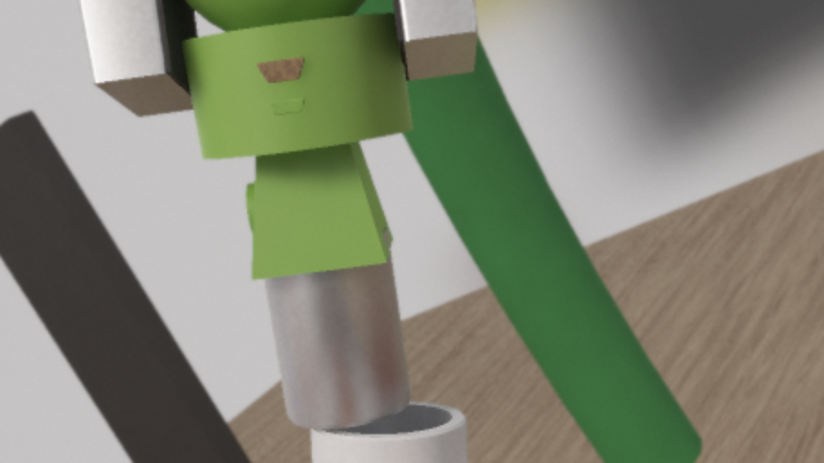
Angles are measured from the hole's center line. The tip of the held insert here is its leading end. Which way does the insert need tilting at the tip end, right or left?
Left

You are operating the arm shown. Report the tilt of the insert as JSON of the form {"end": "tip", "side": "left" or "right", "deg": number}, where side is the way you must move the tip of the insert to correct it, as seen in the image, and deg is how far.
{"end": "tip", "side": "left", "deg": 6.3}

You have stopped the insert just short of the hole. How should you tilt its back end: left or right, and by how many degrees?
Right, 6.3°

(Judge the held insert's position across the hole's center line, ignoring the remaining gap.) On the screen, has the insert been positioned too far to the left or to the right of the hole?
It has been positioned too far to the left.

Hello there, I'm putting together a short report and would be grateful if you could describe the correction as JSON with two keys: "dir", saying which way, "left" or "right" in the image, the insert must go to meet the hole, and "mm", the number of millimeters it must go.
{"dir": "right", "mm": 5}

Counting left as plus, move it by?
-5 mm

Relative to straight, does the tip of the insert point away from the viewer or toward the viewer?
away
